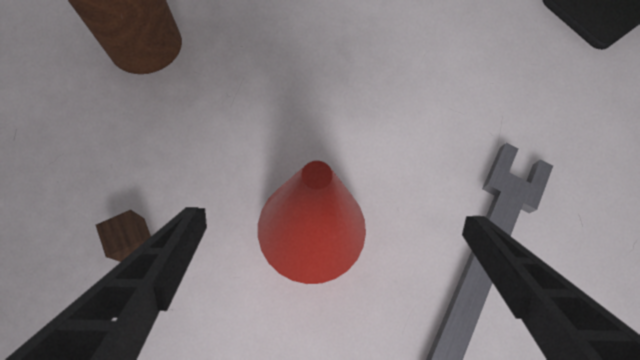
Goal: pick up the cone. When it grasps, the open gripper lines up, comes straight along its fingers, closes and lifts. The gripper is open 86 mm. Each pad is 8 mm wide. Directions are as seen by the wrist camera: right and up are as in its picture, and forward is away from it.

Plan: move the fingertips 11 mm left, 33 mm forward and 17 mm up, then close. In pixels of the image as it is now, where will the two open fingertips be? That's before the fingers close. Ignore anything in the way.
(204, 169) and (408, 176)

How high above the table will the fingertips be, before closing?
108 mm

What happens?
The fingers miss it, and close on air.

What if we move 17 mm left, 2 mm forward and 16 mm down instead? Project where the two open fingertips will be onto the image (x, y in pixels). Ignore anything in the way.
(157, 265) and (411, 271)

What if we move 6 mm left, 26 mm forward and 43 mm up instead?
(212, 103) and (425, 111)

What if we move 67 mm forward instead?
(245, 204) and (414, 209)

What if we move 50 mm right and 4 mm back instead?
(358, 218) and (619, 226)

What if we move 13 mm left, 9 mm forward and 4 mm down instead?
(177, 226) and (418, 232)

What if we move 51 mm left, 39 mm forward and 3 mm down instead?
(114, 215) and (313, 221)

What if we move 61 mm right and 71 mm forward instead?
(365, 204) and (528, 209)

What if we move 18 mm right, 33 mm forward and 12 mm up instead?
(273, 181) and (476, 188)
